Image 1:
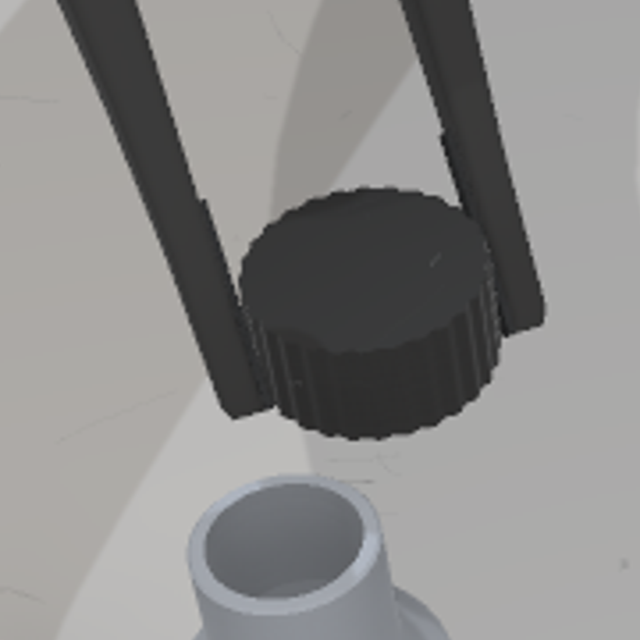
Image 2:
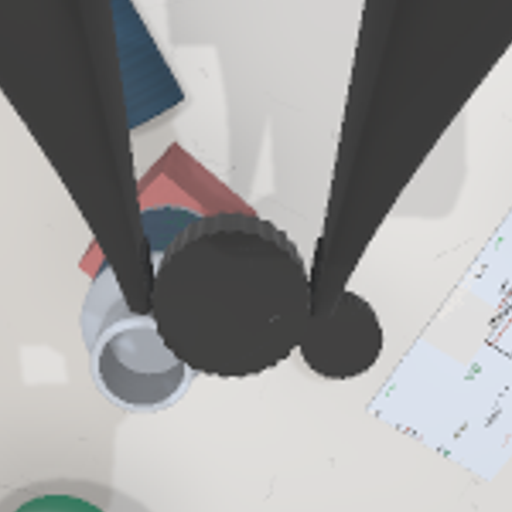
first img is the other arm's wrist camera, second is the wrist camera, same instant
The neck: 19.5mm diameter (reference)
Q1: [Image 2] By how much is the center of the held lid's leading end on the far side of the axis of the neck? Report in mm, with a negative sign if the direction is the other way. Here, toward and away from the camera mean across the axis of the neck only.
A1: -20
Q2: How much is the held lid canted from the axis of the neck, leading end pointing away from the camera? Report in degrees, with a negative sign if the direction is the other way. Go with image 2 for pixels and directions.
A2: 0
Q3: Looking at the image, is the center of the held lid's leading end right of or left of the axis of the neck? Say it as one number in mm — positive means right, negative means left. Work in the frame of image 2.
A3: 14
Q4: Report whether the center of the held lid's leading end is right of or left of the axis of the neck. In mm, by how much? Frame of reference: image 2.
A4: Right, 14 mm
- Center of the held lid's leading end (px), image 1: (379, 354)
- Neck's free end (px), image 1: (284, 540)
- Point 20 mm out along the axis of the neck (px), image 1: (253, 398)
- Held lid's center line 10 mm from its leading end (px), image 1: (367, 284)
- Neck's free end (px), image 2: (141, 366)
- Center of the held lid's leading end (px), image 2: (231, 282)
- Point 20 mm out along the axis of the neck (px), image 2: (130, 415)
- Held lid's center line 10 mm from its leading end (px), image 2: (231, 301)
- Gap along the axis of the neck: 4 mm
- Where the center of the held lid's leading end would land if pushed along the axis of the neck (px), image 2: (231, 276)
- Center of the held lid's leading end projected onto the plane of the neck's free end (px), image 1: (383, 380)
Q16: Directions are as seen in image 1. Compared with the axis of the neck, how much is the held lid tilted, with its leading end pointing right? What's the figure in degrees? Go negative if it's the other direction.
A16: 0
